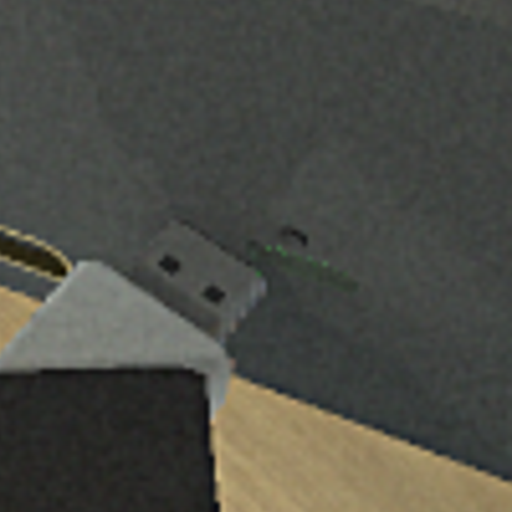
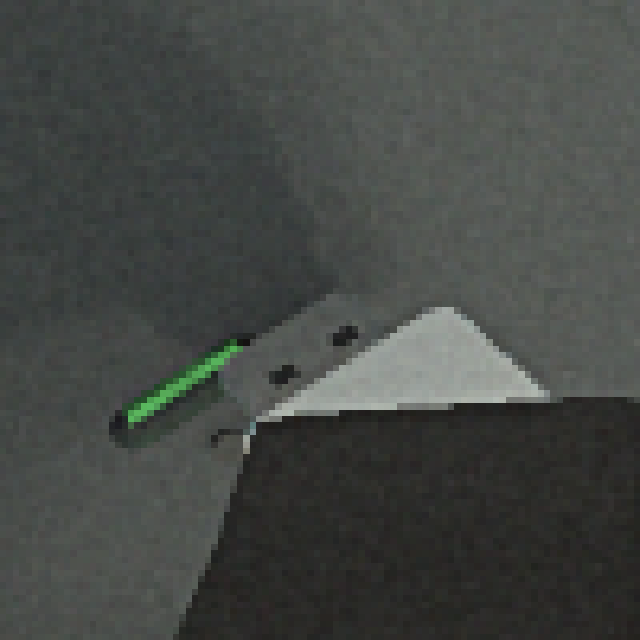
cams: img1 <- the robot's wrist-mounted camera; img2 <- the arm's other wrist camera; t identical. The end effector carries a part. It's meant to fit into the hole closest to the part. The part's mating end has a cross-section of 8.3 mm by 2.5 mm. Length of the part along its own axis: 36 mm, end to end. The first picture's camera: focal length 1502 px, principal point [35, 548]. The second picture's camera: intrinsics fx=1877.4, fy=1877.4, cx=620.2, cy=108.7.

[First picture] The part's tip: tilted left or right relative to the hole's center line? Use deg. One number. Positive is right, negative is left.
11
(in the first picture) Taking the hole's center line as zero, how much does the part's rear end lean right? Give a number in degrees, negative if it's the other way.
-11
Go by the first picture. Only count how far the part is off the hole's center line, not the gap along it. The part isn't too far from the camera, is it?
Yes, it is.
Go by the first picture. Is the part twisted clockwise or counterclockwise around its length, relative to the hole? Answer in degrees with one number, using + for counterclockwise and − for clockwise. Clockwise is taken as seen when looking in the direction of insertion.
-11
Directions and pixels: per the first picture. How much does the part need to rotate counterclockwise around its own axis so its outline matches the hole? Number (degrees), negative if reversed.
11
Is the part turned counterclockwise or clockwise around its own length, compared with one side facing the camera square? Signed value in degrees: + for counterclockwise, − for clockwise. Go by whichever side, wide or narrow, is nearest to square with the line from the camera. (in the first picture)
14
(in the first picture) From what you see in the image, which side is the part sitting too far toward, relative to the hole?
The left
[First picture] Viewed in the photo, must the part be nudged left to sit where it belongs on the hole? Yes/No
No
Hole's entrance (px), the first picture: [300, 267]
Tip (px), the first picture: [220, 253]
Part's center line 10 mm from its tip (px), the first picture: [130, 359]
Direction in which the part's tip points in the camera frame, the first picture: [0.62, -0.75, 0.22]
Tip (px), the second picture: [285, 337]
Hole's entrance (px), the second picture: [188, 392]
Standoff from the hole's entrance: 1 mm
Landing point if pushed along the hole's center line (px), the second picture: [280, 327]
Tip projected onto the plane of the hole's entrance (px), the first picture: [225, 242]
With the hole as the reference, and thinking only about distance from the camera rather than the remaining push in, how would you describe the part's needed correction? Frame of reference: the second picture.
Further from the camera
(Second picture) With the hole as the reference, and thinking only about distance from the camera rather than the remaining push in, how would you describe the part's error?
Closer to the camera than the target
